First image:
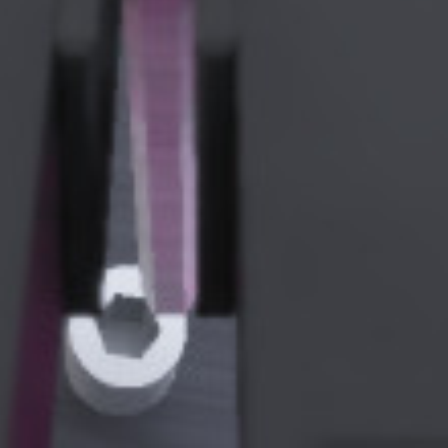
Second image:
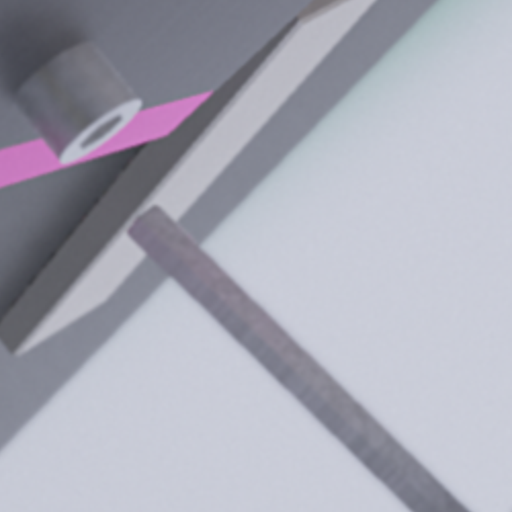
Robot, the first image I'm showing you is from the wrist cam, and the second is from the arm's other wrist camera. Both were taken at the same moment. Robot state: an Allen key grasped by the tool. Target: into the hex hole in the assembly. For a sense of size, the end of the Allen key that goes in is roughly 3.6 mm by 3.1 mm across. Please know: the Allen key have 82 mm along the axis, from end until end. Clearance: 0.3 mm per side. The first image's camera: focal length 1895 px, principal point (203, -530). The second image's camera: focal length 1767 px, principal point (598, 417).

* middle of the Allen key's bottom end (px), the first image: (170, 291)
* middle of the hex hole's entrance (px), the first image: (128, 325)
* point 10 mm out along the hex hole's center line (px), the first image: (142, 265)
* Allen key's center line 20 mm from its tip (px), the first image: (165, 143)
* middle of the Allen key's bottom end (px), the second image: (142, 218)
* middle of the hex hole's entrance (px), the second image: (101, 131)
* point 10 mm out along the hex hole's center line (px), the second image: (188, 238)
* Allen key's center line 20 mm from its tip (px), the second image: (334, 407)
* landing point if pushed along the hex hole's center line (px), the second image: (84, 148)
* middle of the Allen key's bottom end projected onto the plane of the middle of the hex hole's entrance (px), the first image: (159, 330)
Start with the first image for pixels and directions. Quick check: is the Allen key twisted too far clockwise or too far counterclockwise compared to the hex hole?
counterclockwise
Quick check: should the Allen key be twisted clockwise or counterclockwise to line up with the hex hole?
clockwise
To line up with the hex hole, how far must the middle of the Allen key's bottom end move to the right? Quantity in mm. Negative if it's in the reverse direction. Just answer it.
-2.0
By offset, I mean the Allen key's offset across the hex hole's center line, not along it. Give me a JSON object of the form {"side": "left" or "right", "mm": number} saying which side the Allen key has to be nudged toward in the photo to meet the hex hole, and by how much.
{"side": "left", "mm": 2.0}
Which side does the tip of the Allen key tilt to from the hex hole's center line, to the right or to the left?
right
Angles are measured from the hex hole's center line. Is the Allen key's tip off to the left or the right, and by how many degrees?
The right, 6.8°
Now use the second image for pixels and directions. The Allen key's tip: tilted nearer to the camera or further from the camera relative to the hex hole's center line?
further
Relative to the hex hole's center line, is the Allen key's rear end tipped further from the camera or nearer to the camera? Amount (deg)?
2.9° nearer
